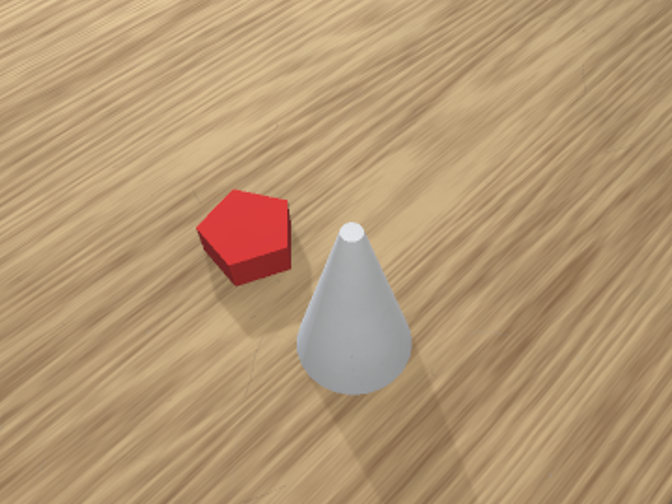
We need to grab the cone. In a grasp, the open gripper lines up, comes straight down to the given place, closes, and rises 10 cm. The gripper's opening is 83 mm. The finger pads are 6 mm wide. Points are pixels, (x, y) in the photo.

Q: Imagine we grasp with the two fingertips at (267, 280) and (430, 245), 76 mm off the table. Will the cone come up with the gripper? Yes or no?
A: Yes
